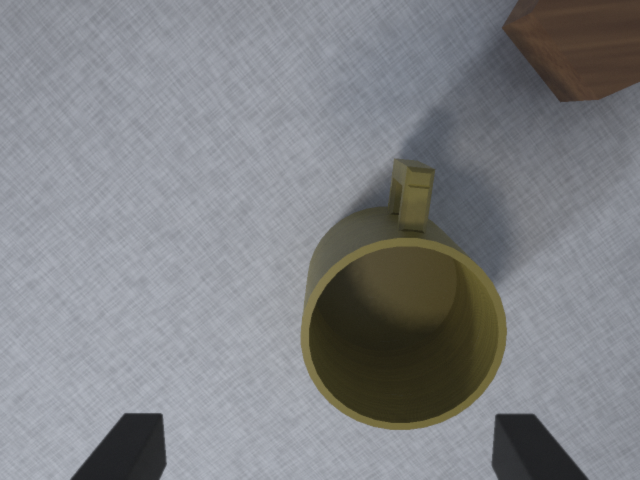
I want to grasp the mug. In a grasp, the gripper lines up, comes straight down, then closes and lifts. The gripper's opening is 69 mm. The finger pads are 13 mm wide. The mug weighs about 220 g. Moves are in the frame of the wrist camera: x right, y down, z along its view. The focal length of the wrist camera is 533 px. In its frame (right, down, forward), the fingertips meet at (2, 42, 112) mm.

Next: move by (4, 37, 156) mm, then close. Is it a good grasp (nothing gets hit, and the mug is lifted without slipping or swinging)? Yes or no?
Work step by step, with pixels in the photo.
Open fingertips: (262, 396) and (399, 397)
Their height above the table: 48 mm
Way in: a finger hits the mug at (424, 420).
Answer: No

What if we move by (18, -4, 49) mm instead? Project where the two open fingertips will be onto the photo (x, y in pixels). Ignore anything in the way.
(272, 365) and (502, 365)

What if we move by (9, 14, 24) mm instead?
(228, 458) and (498, 459)
